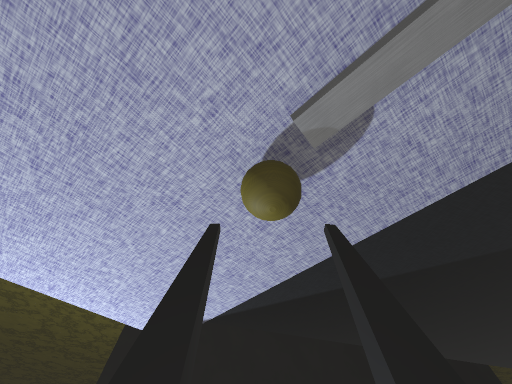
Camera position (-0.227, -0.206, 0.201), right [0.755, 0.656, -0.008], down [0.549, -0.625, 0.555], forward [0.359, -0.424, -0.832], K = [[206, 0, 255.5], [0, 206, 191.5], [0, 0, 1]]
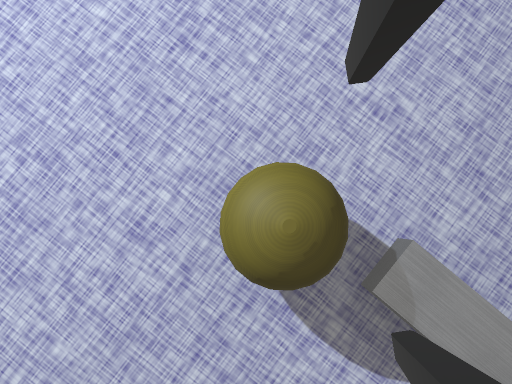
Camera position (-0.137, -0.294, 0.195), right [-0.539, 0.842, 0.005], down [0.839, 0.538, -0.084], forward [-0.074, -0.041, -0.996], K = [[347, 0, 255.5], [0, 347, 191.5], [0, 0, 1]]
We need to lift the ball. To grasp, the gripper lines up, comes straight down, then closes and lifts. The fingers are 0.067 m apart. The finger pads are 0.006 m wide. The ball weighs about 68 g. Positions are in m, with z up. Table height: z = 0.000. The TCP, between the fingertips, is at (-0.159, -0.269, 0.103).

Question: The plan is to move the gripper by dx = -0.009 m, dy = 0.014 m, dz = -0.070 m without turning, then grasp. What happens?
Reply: The fingers miss it, and close on air.
